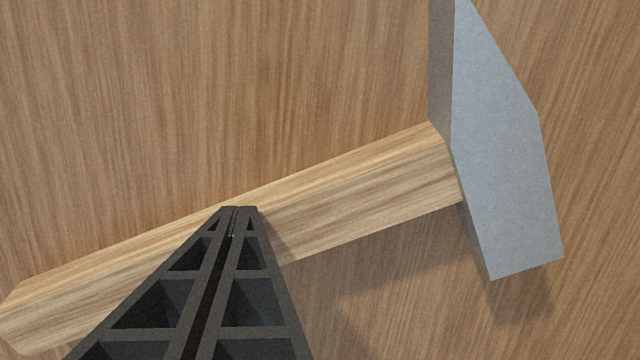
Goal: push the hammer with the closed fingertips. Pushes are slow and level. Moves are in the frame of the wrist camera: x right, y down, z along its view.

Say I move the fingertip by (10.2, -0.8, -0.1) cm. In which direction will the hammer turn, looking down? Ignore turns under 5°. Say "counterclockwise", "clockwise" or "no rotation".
counterclockwise

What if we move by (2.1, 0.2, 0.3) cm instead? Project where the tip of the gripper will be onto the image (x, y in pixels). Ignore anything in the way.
(309, 231)

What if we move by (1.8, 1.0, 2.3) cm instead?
(302, 248)
